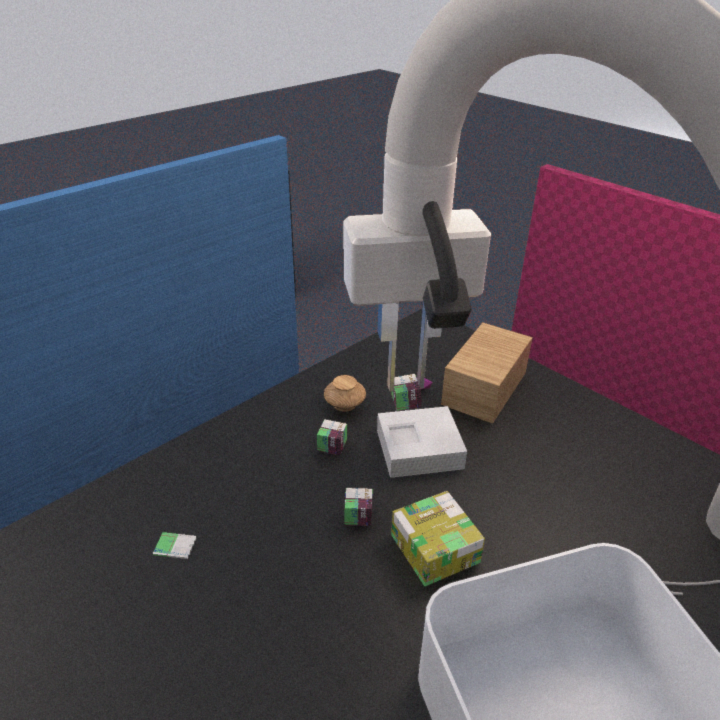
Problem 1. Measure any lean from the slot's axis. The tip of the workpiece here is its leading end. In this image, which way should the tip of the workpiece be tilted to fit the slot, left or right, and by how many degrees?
Left, 6 degrees
